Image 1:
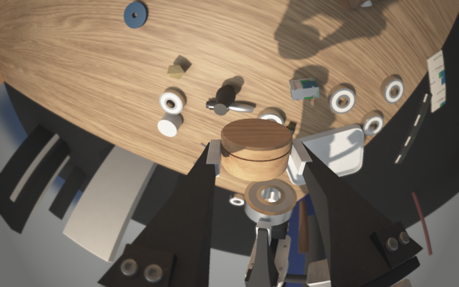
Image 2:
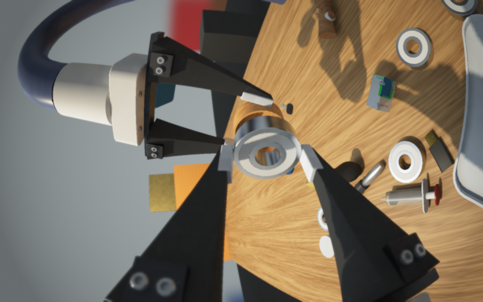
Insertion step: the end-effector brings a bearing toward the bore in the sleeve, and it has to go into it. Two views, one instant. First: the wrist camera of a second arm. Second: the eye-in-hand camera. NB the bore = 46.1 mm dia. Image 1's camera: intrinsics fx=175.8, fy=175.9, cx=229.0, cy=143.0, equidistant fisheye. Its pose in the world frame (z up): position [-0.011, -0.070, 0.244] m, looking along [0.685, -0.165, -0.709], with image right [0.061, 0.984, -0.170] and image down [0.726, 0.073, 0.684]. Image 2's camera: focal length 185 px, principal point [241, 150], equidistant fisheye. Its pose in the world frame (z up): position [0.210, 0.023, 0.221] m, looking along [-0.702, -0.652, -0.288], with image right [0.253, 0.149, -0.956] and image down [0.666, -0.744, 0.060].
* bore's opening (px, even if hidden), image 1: [255, 159]
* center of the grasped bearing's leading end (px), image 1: [271, 194]
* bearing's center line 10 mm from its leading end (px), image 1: [269, 202]
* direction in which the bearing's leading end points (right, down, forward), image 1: [-0.02, -0.88, -0.48]
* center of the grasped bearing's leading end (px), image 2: [265, 143]
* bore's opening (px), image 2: [260, 134]
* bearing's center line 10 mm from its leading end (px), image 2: [267, 152]
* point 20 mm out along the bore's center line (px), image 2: [262, 149]
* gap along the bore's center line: 32.6 mm
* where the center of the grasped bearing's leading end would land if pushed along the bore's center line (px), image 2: [261, 119]
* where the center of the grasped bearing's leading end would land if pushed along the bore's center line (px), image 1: [276, 163]
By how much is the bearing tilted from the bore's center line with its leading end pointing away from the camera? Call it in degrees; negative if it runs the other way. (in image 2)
0
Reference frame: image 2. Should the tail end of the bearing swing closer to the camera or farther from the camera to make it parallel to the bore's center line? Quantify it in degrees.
0°
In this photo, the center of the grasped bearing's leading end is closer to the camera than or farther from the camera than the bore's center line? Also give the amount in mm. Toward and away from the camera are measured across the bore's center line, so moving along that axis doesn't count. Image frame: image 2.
closer, 16.0 mm
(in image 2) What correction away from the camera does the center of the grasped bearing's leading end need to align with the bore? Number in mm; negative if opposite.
16.0
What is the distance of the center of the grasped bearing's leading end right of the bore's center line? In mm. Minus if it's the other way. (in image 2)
3.0
